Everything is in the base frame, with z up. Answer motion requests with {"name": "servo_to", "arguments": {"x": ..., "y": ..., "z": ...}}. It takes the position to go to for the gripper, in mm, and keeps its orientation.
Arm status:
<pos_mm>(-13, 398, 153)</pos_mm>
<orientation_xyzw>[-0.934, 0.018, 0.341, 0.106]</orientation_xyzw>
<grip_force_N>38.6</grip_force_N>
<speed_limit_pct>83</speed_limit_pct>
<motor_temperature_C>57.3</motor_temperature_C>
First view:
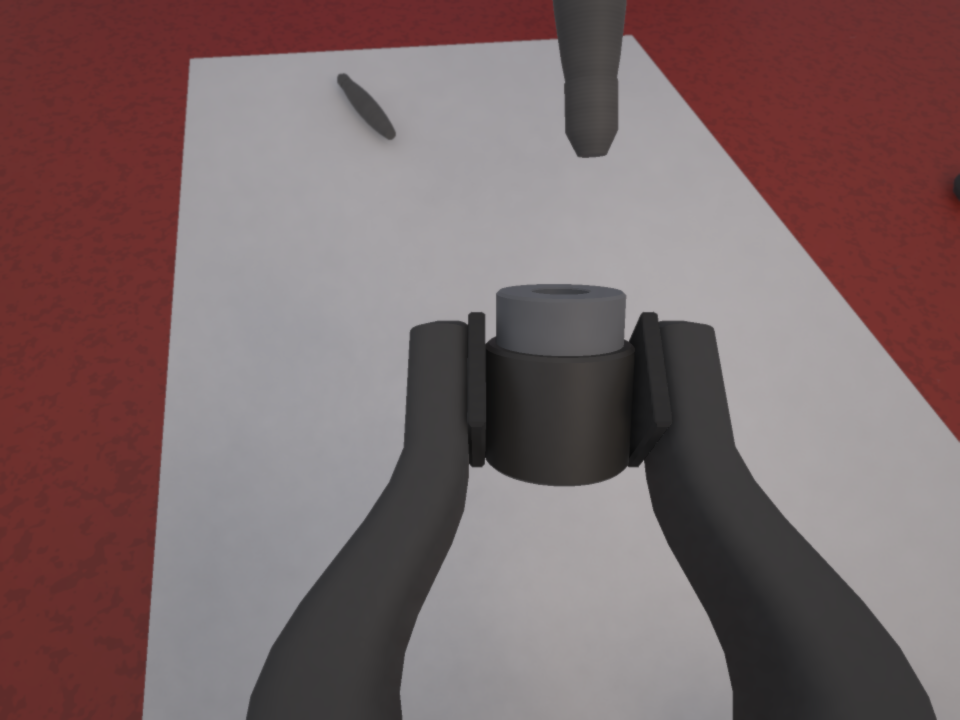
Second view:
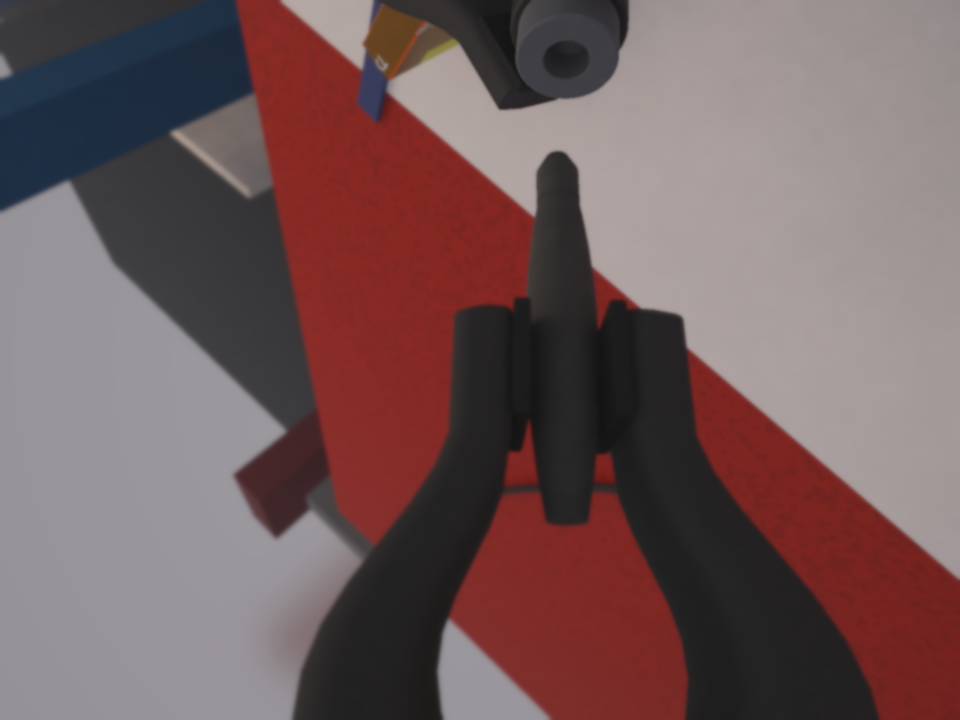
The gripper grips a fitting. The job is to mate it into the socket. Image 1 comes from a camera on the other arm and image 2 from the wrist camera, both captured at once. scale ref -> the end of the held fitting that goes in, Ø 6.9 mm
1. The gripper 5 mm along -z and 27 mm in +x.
{"name": "servo_to", "arguments": {"x": 14, "y": 398, "z": 148}}
